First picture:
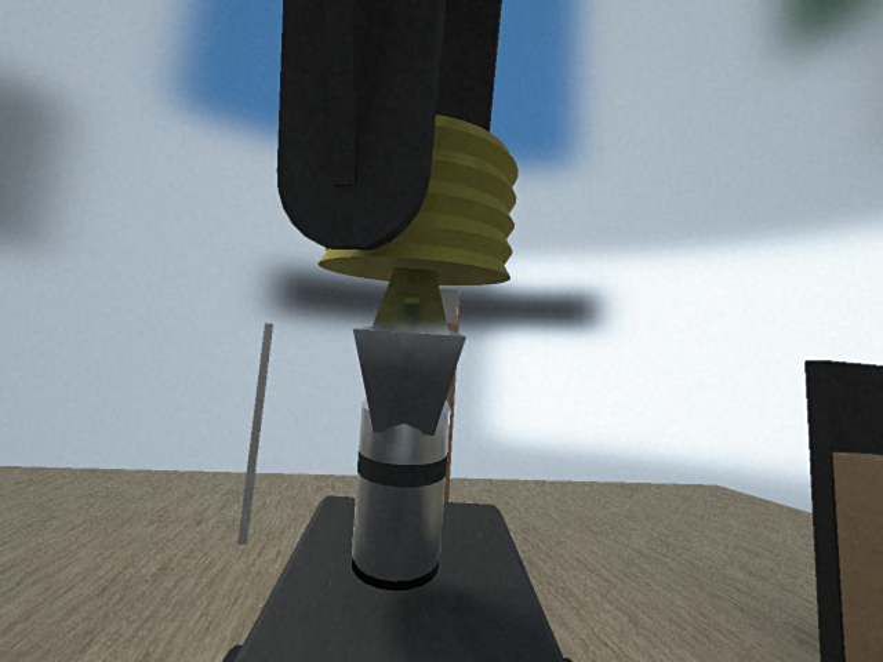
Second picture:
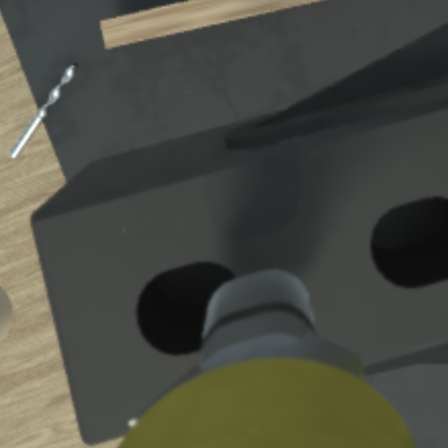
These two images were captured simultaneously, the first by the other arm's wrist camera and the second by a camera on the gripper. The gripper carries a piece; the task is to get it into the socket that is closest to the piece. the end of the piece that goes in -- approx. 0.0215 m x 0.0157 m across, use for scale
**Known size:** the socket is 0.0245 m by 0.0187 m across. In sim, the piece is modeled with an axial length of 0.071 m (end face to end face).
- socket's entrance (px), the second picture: [191, 308]
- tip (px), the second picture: [259, 310]
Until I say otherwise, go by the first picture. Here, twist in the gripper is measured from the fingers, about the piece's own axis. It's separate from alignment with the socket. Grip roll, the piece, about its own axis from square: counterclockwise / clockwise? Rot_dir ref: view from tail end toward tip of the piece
counterclockwise
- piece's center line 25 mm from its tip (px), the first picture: [406, 412]
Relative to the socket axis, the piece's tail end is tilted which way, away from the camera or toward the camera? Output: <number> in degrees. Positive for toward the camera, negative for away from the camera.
0
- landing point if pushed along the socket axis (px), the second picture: [259, 288]
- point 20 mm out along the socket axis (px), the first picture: [402, 465]
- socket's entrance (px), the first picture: [396, 555]
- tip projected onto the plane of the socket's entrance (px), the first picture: [393, 602]
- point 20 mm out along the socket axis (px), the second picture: [179, 358]
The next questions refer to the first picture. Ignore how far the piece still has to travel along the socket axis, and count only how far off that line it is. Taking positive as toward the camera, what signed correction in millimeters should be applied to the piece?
-15.6 mm
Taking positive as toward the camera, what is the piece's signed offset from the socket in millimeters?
+15.6 mm
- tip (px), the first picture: [396, 546]
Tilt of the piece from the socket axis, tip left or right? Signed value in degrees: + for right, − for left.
0
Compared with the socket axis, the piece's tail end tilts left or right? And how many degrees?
0°
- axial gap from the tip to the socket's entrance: 10.5 mm
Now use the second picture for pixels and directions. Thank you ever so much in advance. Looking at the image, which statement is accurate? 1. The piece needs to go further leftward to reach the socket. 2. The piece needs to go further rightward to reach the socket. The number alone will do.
1
